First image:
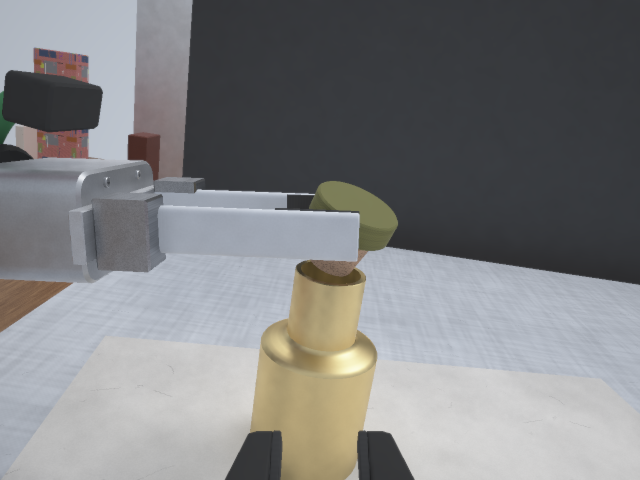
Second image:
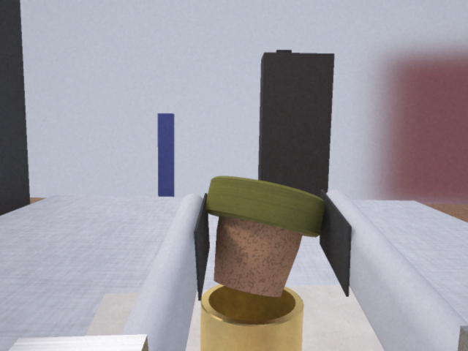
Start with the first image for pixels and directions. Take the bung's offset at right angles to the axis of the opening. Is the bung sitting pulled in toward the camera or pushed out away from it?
Pushed out away from the camera, 2 mm.
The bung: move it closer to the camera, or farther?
Closer
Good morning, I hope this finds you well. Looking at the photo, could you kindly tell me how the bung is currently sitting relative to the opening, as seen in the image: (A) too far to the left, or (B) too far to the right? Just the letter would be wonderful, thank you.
A
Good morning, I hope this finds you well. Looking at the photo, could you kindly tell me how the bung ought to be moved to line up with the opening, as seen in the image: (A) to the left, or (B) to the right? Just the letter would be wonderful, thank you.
B
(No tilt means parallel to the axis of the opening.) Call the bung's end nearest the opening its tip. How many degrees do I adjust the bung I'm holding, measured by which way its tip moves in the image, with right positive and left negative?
15.8°
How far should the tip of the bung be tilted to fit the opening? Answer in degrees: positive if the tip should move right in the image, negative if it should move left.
+15.8°
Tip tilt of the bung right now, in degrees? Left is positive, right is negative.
+15.8°
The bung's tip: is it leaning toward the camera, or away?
away
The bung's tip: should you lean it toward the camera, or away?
toward
